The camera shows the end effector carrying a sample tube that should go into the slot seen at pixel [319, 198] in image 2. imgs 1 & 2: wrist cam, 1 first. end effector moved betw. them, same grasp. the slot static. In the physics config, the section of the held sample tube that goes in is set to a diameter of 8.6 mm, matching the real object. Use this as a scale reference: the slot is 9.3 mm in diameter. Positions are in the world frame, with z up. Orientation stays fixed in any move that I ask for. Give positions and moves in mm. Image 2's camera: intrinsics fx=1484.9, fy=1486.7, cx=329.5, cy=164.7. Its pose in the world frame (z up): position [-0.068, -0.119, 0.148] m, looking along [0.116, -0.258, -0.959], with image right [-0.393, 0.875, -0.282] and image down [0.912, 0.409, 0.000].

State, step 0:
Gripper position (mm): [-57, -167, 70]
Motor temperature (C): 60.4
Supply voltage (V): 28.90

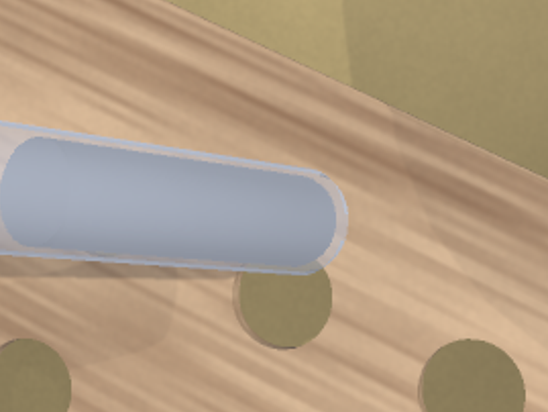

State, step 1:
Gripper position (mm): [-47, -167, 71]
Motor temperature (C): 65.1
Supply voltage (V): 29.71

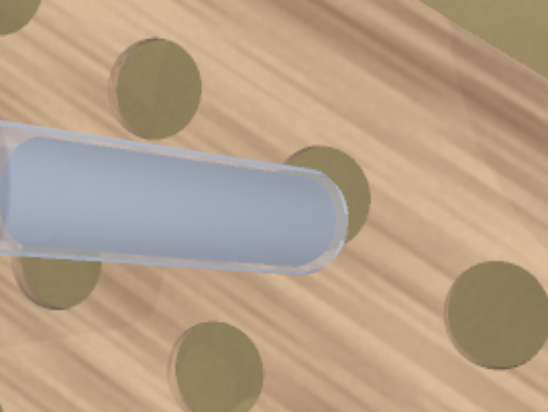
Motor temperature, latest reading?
65.1 C
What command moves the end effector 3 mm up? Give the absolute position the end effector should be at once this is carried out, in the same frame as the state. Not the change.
[-47, -167, 74]
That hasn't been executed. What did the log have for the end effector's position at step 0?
[-57, -167, 70]
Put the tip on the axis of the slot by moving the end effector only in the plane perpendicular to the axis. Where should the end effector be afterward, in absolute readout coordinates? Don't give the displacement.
[-48, -170, 71]
